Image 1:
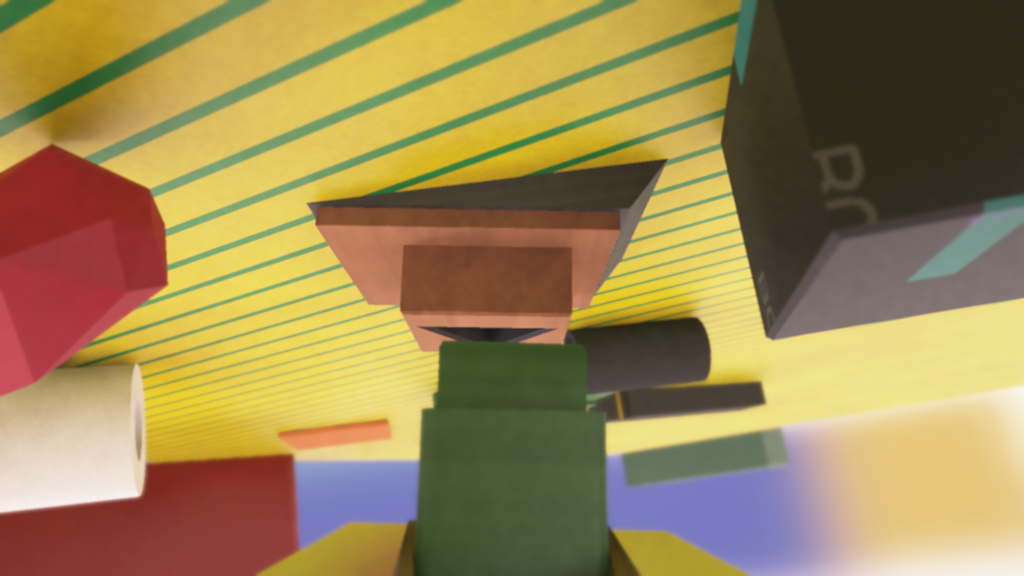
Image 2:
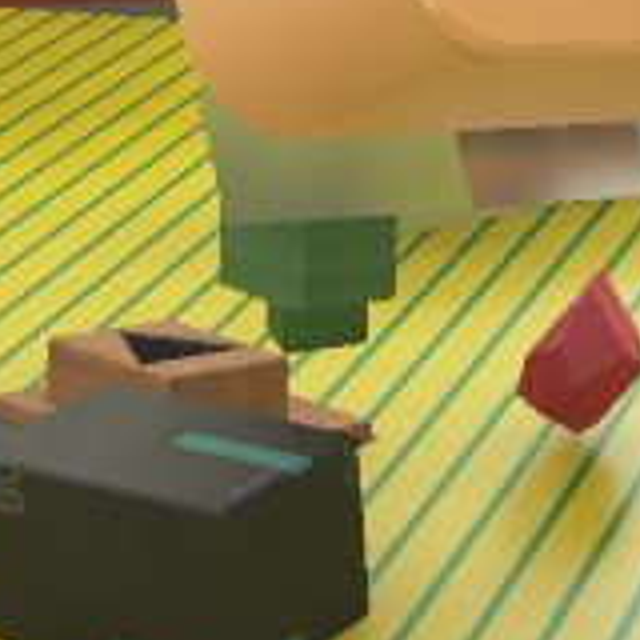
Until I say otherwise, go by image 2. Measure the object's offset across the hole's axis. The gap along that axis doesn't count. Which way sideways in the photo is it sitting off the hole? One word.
right
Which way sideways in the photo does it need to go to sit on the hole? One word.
left
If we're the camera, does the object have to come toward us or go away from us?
away from us
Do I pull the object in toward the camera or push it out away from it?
Push it out away from the camera, 25.0 mm.
